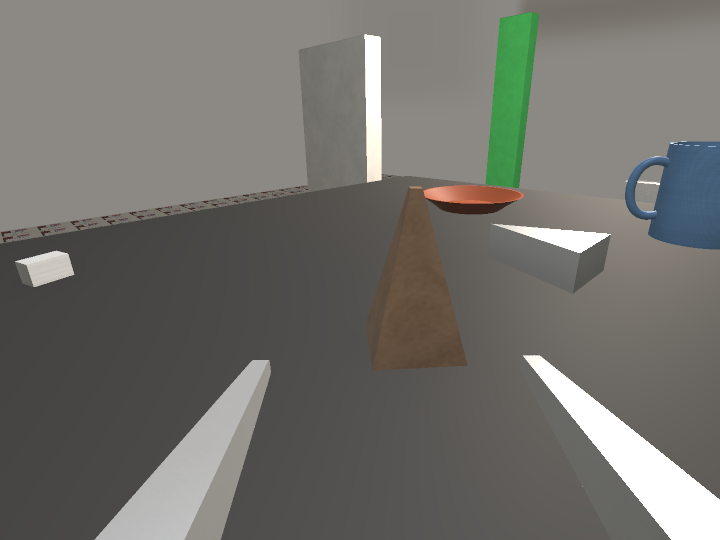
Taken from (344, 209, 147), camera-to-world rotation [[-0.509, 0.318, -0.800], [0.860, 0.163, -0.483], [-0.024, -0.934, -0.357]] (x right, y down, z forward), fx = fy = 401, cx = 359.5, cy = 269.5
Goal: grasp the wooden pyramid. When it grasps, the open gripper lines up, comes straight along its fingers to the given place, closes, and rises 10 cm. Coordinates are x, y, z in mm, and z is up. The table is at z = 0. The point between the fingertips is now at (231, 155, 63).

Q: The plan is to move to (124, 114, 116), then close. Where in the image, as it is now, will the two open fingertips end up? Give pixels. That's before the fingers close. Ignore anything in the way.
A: (335, 174) and (492, 170)

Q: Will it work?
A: No
